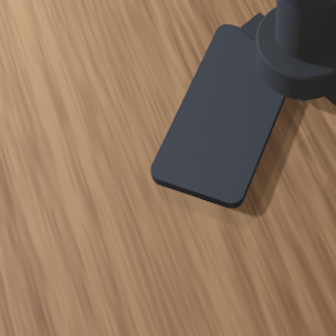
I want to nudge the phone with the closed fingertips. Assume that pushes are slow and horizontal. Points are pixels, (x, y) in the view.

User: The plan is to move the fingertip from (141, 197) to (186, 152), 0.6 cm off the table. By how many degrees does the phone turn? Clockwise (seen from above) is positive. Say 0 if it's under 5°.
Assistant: 0
